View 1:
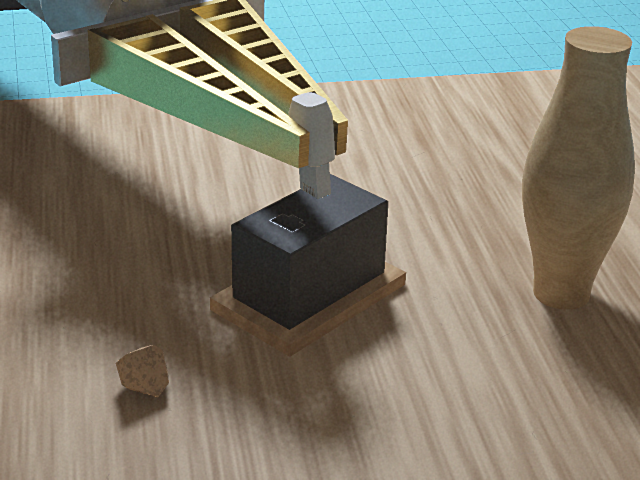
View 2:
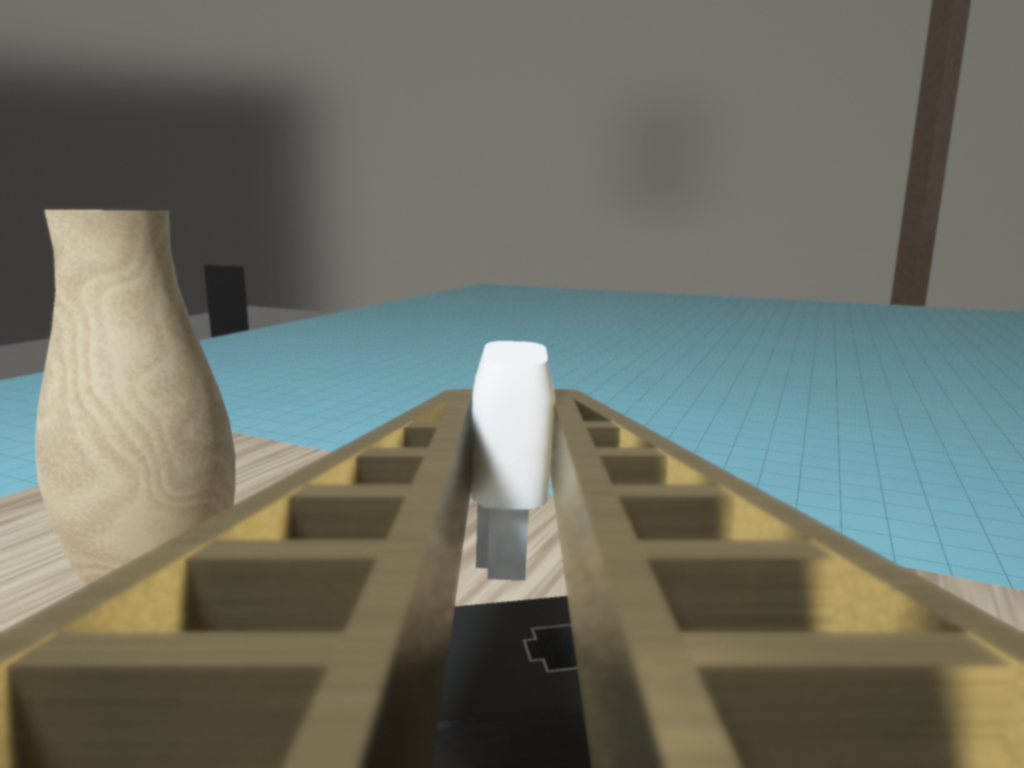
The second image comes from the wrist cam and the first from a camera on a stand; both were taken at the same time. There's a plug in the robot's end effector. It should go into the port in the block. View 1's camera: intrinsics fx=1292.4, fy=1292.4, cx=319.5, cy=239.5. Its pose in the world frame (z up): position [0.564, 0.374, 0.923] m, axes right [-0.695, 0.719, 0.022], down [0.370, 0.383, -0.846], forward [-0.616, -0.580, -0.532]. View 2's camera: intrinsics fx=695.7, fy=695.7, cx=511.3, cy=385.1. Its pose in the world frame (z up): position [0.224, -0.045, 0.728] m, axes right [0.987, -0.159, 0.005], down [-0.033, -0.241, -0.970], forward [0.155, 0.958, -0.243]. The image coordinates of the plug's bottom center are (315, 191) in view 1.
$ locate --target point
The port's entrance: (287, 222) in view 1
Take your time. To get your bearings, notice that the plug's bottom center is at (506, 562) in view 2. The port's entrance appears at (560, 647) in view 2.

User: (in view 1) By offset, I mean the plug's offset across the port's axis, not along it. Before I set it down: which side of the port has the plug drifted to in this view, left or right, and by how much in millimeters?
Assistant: Right, 11.1 millimeters
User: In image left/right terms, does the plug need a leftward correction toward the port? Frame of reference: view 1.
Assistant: Yes
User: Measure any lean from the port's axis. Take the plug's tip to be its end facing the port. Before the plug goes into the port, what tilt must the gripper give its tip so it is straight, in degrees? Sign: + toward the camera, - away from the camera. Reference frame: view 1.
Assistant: -3°
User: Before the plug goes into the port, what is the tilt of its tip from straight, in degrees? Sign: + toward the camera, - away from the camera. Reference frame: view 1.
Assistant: +3°
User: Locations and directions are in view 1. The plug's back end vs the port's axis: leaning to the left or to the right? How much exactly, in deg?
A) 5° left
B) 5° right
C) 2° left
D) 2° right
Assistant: A
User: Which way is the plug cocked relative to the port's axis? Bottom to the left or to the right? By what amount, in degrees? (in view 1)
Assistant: Right, 5°
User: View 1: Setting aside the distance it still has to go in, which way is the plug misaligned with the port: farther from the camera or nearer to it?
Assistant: Farther
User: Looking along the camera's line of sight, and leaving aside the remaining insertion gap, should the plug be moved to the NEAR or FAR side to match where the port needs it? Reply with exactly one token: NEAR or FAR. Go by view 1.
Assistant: NEAR
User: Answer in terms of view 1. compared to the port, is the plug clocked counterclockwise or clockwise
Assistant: clockwise
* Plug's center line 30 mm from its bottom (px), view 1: (311, 122)
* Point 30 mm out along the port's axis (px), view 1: (288, 157)
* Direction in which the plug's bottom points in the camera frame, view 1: [0.06, 0.87, 0.49]
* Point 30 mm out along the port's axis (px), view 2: (564, 490)
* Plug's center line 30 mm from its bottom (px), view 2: (513, 407)
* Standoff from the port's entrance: 13.7 mm
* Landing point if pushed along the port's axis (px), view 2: (506, 628)
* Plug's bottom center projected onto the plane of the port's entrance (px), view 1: (314, 221)
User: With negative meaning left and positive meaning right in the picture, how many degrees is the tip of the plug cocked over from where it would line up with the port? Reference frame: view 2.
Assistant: -2°
